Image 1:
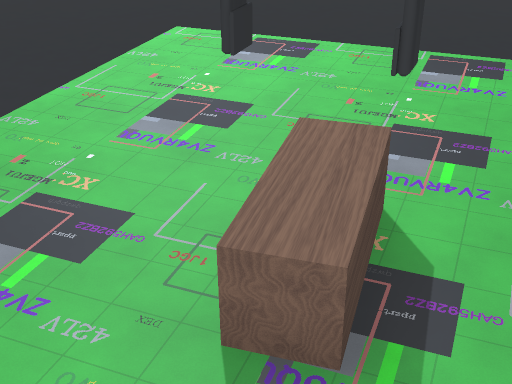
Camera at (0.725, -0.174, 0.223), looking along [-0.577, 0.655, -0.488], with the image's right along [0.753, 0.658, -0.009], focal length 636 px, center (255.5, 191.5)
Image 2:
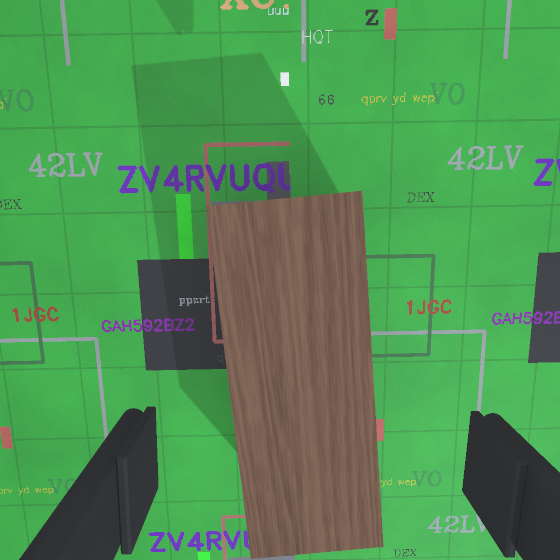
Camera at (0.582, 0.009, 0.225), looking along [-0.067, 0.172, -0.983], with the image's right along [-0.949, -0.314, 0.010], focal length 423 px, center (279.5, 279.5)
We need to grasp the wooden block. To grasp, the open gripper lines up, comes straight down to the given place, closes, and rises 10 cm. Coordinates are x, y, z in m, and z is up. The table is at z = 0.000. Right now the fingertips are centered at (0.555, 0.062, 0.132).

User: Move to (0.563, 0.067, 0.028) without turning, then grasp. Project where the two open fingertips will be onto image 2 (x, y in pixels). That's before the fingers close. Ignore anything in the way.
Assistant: (197, 328) and (352, 330)

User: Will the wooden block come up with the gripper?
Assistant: No.
